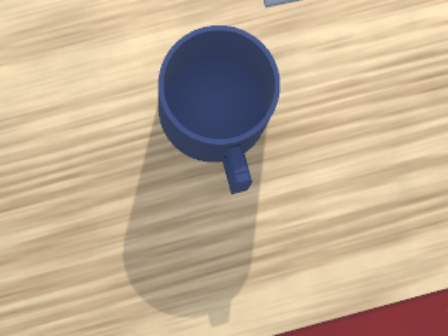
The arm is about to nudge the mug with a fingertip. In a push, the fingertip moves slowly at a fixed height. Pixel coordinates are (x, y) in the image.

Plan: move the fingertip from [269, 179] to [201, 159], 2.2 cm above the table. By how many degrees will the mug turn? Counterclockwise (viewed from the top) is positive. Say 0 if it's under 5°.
-33
